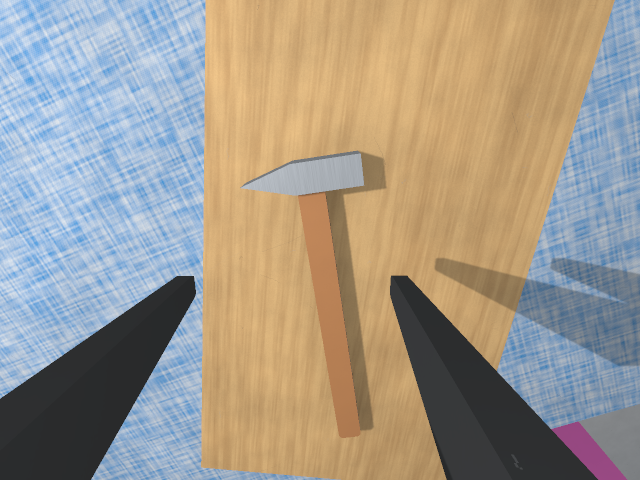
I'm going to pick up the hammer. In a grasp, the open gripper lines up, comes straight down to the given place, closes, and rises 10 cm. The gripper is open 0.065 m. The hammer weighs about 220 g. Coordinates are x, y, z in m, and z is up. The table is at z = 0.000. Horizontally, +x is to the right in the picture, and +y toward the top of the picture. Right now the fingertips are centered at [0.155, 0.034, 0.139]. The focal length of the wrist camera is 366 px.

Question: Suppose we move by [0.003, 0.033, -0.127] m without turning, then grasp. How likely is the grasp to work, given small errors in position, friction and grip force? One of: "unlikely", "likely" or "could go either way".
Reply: unlikely

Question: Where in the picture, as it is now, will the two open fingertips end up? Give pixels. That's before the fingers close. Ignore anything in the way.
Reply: [260, 150] and [363, 149]

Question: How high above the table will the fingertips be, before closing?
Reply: 0.012 m

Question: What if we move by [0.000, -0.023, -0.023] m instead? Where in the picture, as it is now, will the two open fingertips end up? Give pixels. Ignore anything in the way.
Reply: [219, 310] and [376, 310]

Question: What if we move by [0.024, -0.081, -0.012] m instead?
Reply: [279, 443] and [429, 443]
